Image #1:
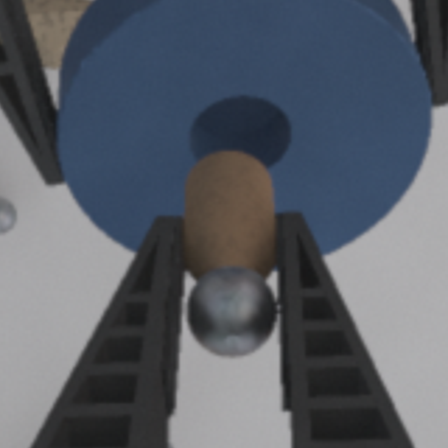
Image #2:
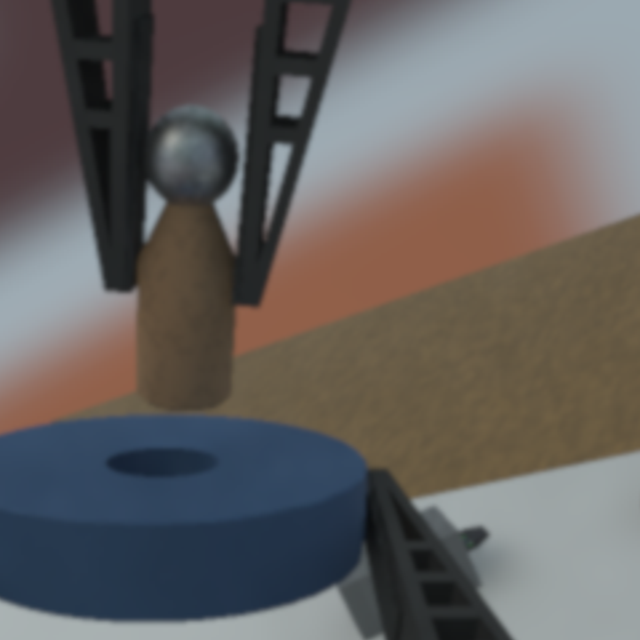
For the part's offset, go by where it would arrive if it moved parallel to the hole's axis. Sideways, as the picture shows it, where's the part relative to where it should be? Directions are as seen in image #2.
Too far right

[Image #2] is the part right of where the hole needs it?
yes

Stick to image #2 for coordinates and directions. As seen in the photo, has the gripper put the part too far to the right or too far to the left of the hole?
It has put it too far to the right.

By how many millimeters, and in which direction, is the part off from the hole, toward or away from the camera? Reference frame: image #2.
1.7 mm away from the camera

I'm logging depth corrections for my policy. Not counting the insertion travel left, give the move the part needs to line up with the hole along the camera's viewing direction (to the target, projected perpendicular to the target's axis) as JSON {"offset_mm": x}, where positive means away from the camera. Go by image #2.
{"offset_mm": -1.7}

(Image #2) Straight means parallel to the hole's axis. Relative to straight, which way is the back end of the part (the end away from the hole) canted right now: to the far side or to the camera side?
Camera side

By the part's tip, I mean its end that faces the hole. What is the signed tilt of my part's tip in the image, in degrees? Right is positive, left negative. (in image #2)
-2°

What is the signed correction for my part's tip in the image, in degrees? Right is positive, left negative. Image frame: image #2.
2°

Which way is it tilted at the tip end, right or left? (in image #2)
left
